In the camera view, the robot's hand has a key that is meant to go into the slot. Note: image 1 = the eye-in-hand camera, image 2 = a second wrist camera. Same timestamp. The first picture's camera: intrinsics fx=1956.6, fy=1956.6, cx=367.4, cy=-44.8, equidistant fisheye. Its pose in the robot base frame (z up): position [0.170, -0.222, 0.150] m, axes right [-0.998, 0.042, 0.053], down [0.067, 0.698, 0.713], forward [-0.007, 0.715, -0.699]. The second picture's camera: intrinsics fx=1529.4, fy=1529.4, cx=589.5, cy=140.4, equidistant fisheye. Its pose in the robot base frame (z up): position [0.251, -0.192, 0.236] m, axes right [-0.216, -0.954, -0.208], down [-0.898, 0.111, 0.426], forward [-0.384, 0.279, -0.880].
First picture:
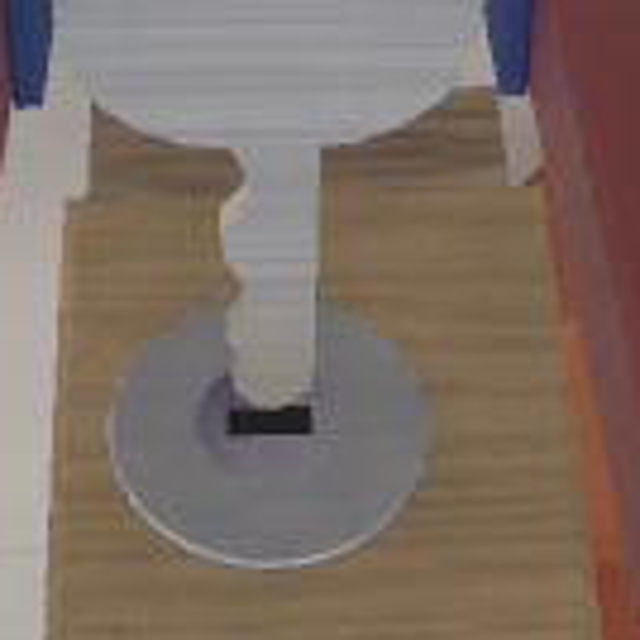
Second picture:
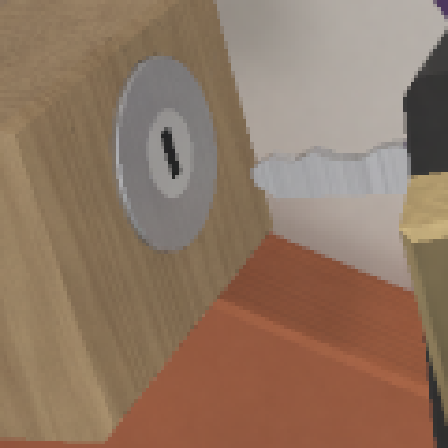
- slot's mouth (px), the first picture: (269, 421)
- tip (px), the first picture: (268, 395)
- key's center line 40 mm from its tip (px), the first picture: (268, 36)
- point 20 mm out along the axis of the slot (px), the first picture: (264, 291)
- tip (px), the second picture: (255, 173)
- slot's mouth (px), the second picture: (170, 153)
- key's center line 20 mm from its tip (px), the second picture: (394, 166)
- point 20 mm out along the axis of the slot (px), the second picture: (294, 145)
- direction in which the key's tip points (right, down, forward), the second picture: [-0.97, 0.05, 0.22]
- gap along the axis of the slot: 17.4 mm
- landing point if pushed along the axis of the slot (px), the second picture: (145, 179)
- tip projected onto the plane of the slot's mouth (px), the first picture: (273, 502)
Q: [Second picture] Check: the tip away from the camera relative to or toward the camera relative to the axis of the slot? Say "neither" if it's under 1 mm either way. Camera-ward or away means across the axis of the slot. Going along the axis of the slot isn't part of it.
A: toward
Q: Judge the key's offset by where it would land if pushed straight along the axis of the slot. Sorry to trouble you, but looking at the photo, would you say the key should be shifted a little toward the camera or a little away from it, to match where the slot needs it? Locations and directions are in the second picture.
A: away
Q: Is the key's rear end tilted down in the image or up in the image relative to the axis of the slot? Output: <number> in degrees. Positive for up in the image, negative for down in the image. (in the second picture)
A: -0.2
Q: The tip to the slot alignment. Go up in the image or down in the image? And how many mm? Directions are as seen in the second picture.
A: up, 3.4 mm
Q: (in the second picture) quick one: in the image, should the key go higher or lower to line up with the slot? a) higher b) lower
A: a
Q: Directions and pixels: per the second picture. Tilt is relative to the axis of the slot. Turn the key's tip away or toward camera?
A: away
